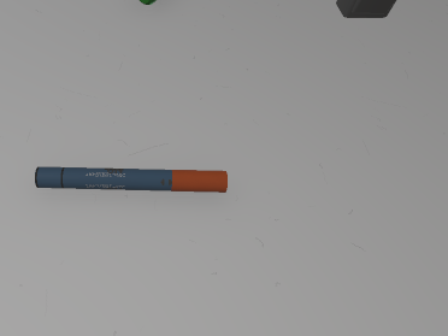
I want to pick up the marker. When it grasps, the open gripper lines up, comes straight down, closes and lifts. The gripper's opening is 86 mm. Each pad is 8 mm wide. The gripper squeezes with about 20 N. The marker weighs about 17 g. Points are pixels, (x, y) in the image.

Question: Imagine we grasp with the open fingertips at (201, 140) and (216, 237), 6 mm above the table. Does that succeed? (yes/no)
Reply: yes
